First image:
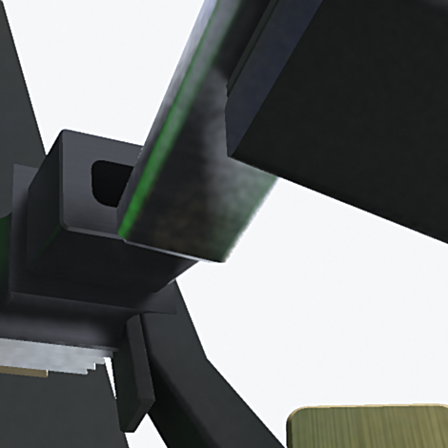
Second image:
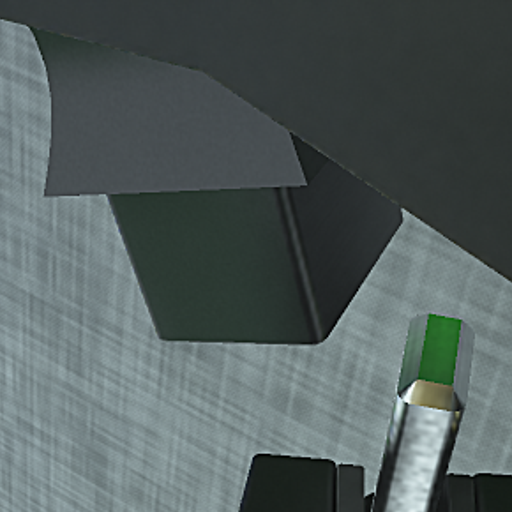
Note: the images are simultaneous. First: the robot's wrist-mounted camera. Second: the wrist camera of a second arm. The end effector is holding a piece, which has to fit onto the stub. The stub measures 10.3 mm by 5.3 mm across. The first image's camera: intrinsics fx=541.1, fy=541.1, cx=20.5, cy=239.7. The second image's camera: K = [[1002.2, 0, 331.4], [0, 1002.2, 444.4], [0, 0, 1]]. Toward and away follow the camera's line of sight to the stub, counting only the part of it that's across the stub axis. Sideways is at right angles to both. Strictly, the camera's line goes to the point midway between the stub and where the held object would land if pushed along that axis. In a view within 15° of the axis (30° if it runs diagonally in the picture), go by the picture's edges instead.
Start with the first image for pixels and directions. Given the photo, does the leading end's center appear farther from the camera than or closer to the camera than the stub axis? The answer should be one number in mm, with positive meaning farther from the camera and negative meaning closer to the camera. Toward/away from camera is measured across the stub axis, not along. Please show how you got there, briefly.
The first image: leading end at [137, 188], stub at [166, 243]
The second image: leading end at [286, 278], stub at [440, 348]
Let g be the gap along the axis, d the offset away from the first image's camera, and s the offset to the right in the first image
s ≈ -4.9 mm
In the first image it looks -4.1 mm out along the axis: 0.81 g - 0.58 d - 0.03 s = -4.1
In the second image it looks -12.4 mm across the axis (right is positive): -0.93 d + 0.37 s = -12.4
Solving: g = 2.9 mm, d = 11.4 mm
Answer: 11.4

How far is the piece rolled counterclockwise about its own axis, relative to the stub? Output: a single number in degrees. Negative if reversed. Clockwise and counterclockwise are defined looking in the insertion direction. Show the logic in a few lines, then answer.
Across its leading end, its midline runs from [60, 173] to [208, 202]
Matched to the stub, that would run from [61, 161] to [209, 214]
So it's rolled about 10° clockwise
Answer: -10

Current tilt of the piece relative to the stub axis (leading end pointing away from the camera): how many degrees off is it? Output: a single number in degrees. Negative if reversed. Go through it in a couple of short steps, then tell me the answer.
Leading end at [137, 188]
50 mm back along its center line: [15, 324]
If it were straight, that would be at [37, 417]
The difference has a component of 60.8 px farther from the camera
At about 4.52 px/mm, that's 60.8 / 4.52 = 13.5 mm
Its rear end leans asin(13.5 / 50) = 16° that way, so its leading end points closer to the camera
Answer: -16
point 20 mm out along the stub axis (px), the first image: [100, 368]
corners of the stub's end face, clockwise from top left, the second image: [428, 312], [462, 319], [453, 386], [416, 379]
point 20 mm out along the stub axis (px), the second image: [499, 107]
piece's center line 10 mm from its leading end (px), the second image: [253, 150]
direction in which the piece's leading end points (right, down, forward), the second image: [0.20, 0.78, 0.59]
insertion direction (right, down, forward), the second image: [-0.10, 0.66, 0.74]
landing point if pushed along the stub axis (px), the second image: [284, 308]
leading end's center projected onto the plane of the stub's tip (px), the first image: [146, 167]
